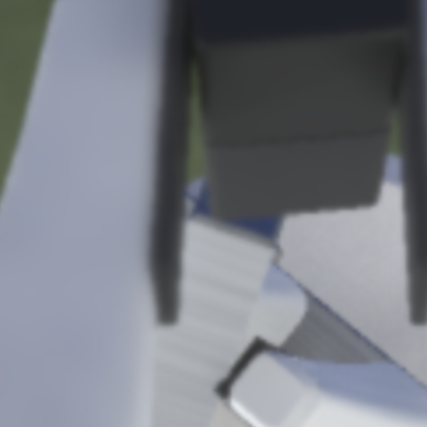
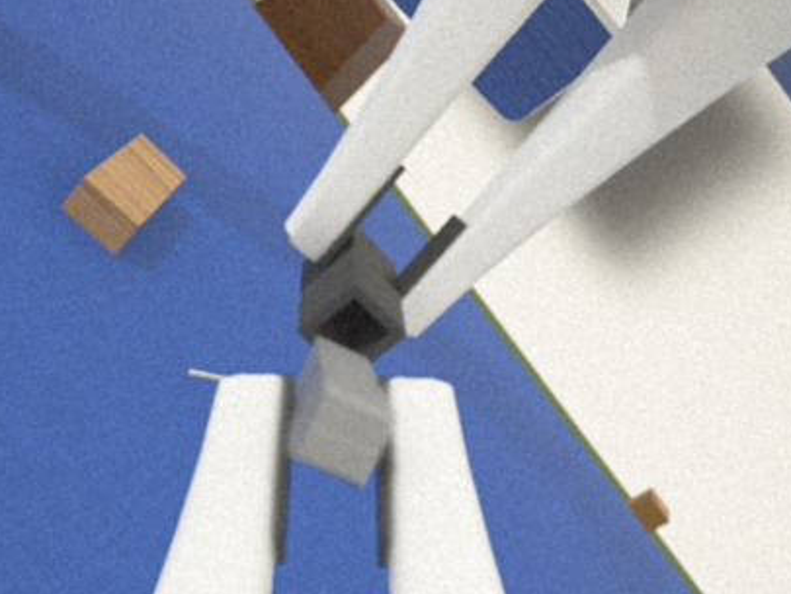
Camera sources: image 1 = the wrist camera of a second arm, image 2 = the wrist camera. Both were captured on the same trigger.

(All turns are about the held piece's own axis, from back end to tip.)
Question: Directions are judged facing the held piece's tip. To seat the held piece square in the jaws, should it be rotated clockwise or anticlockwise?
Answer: Clockwise
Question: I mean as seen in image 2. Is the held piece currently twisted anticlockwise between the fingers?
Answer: No
